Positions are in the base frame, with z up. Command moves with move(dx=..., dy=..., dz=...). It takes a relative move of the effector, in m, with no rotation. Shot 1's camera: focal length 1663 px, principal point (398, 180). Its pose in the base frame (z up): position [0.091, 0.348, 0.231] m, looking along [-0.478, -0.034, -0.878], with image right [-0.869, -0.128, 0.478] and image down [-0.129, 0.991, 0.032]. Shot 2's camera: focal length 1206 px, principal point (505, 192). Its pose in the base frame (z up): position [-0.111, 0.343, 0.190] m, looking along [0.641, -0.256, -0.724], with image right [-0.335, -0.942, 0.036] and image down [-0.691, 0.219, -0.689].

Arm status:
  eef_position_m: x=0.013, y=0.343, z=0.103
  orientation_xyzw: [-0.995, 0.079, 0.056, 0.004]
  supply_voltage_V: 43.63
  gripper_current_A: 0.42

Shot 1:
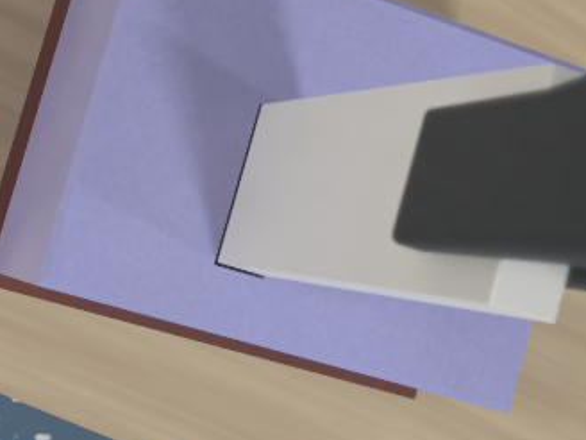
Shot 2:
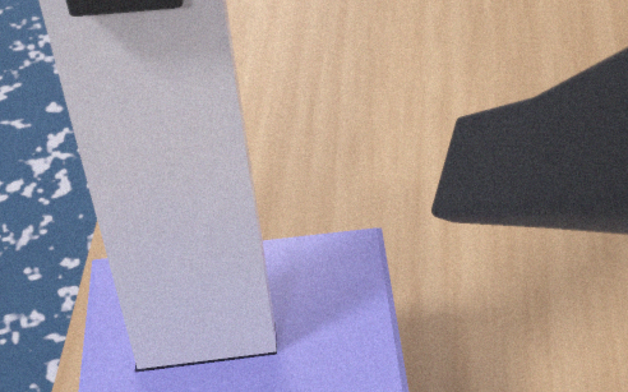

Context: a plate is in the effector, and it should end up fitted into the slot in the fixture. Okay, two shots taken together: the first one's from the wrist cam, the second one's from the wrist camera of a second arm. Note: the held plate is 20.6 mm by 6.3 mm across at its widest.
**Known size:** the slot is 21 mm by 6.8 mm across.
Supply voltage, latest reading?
43.63 V
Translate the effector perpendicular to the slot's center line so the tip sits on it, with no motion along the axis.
move(dx=0.000, dy=0.000, dz=0.000)
